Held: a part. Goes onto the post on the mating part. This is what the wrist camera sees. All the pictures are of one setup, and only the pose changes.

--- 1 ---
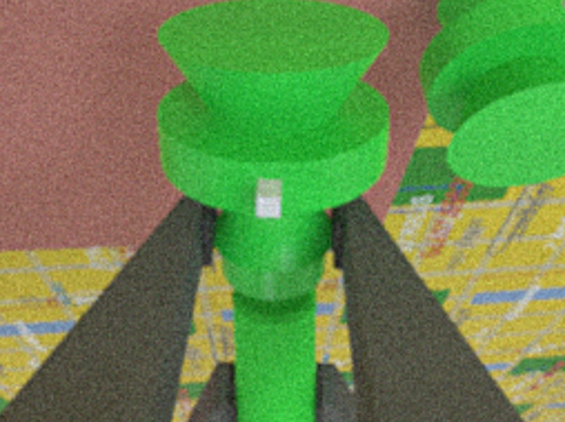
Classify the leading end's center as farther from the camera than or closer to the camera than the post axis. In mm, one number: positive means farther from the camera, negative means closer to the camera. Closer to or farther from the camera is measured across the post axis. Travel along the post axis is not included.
-0.1
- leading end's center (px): (273, 265)

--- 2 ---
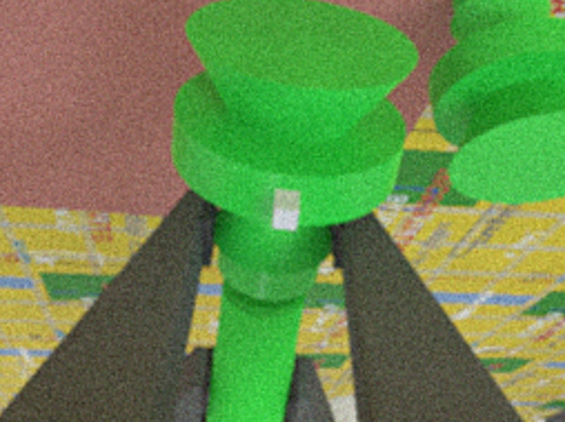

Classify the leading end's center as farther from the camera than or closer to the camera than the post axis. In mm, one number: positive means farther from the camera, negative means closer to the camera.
+0.1
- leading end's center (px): (268, 263)

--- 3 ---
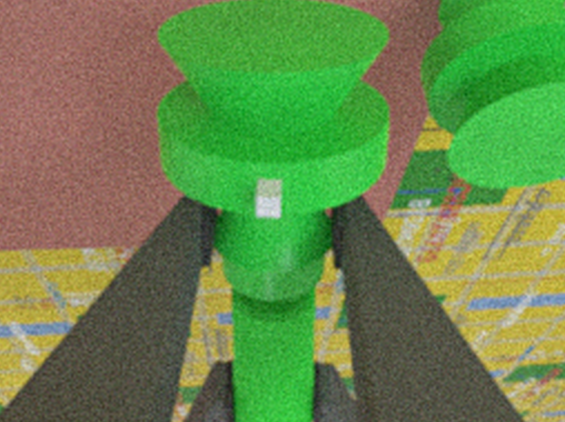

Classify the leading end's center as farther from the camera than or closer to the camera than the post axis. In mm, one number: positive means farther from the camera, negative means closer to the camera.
0.0
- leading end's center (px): (273, 265)

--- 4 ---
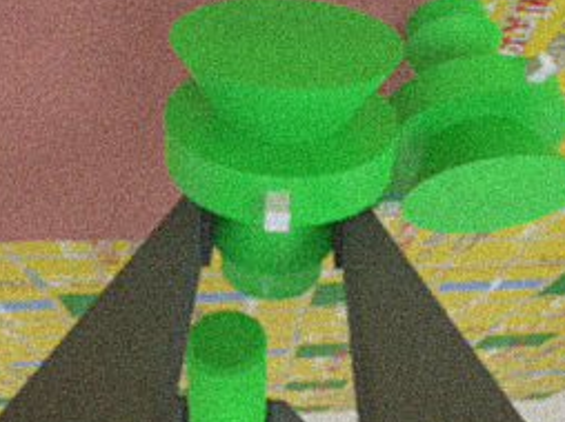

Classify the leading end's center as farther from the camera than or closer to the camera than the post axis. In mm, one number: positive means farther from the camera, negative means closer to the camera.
+3.8
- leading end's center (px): (271, 263)

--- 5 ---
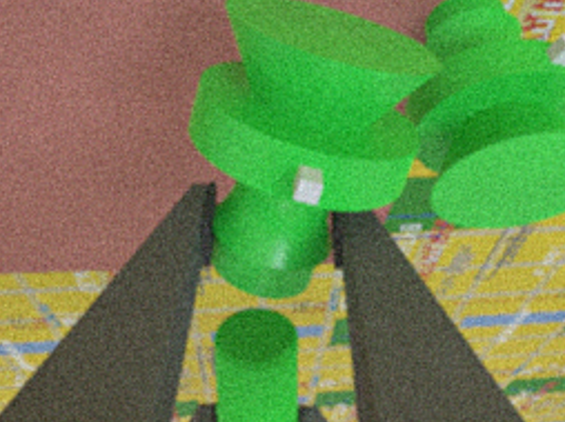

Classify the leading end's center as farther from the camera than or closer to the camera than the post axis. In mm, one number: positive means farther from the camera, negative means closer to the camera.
+3.3
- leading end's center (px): (260, 265)

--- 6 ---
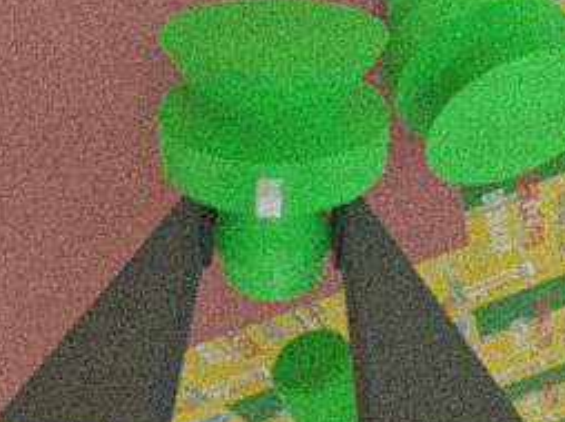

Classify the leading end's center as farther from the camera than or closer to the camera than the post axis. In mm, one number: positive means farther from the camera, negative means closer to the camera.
+5.8
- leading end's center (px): (273, 265)

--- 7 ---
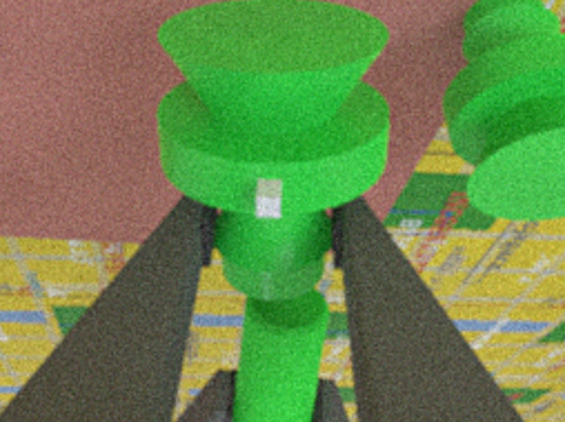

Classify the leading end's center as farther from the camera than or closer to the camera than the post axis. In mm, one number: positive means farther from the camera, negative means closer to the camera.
+0.4
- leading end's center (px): (273, 265)
